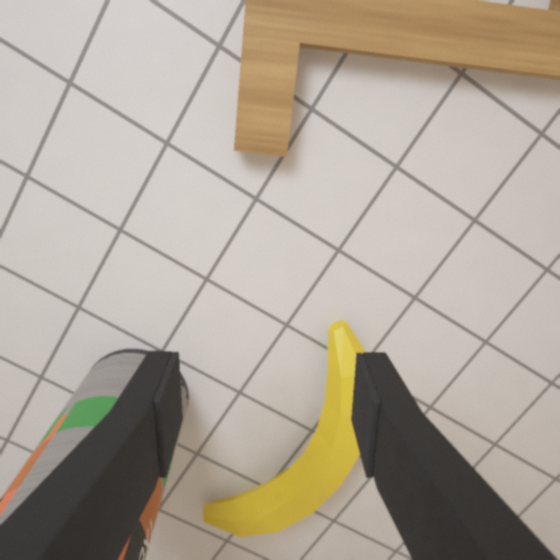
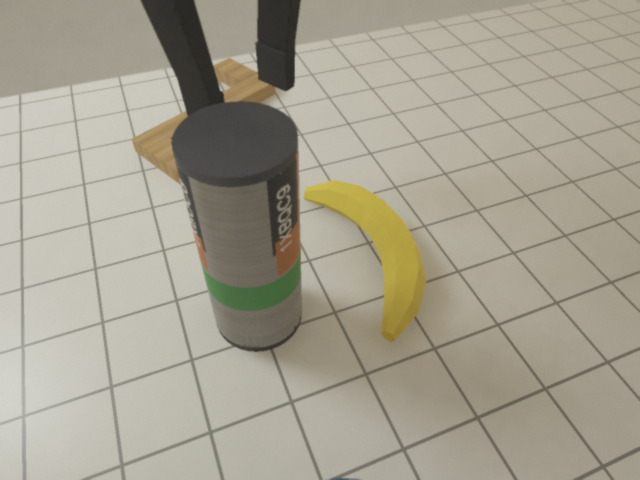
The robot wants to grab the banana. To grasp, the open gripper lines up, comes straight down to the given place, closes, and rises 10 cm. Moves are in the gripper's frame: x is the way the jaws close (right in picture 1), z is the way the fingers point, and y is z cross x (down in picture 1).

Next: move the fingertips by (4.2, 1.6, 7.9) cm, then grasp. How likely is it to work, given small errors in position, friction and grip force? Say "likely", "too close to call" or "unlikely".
unlikely
